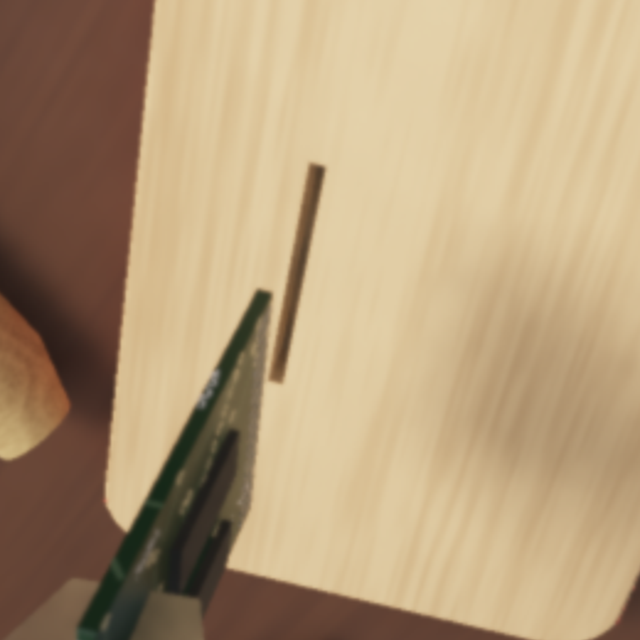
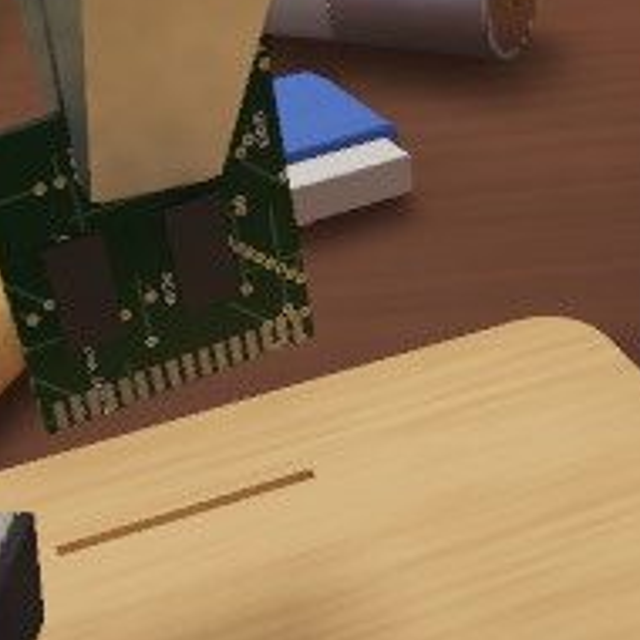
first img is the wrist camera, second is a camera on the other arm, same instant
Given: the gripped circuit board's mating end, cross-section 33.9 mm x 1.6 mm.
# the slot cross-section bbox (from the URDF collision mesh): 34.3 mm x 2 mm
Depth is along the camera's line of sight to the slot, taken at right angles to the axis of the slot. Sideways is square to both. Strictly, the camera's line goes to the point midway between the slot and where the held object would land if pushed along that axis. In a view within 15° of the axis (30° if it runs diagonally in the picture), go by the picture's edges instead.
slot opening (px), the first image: (295, 280)
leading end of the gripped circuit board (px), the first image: (254, 404)
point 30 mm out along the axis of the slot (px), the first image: (208, 476)
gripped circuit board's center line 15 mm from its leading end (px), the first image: (196, 524)
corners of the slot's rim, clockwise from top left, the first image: (309, 161), (326, 166), (283, 384), (267, 381)
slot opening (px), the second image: (188, 511)
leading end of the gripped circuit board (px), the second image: (182, 382)
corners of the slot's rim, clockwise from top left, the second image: (54, 546), (310, 468), (316, 477), (59, 556)
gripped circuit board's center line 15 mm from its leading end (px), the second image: (157, 273)
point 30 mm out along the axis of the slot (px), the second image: (161, 312)
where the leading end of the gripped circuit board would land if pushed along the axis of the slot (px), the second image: (199, 516)
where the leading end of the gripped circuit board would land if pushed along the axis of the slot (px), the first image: (309, 276)
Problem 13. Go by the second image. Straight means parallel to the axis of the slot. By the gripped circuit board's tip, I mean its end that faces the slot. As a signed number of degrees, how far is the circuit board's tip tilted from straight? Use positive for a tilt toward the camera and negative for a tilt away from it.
+2°
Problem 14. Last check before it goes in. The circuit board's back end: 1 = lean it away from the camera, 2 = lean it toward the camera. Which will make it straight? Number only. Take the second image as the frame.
2
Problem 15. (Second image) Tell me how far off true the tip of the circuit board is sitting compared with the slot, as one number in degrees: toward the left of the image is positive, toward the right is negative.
-4°
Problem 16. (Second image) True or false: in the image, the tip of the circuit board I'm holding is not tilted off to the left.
True
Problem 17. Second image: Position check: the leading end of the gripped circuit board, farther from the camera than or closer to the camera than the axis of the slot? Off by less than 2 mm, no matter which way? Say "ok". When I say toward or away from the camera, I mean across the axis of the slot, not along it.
ok
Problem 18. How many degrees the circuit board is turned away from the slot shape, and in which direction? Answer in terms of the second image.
2° counterclockwise
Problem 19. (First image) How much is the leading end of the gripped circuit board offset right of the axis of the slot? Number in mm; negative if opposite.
1.3
